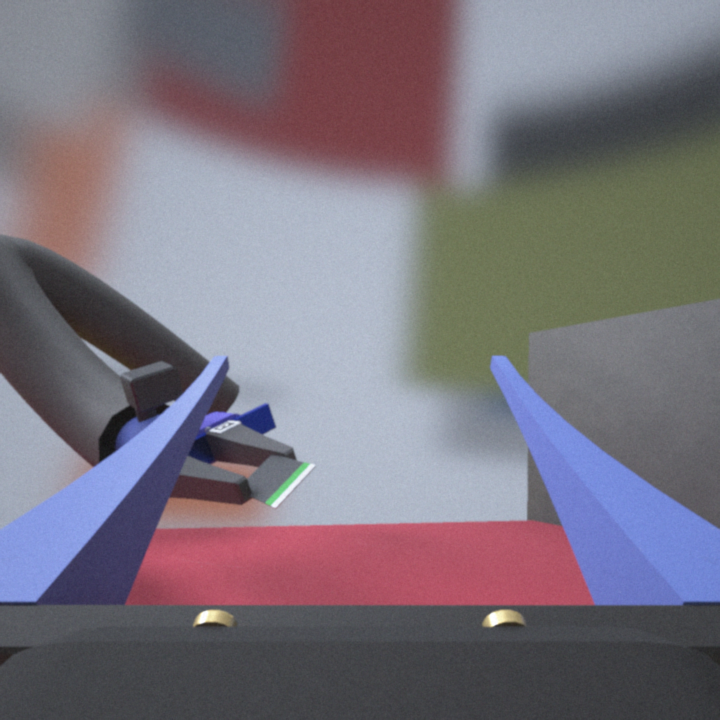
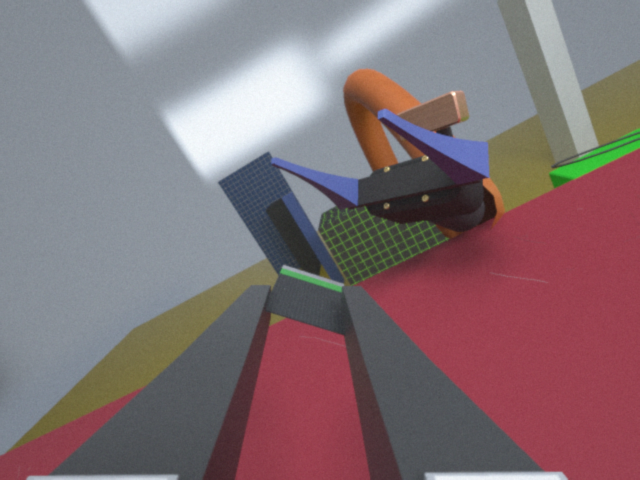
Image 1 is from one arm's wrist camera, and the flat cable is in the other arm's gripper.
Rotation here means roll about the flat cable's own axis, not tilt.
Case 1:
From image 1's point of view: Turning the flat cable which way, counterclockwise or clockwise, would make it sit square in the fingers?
clockwise
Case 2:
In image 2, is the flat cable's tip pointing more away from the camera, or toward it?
away
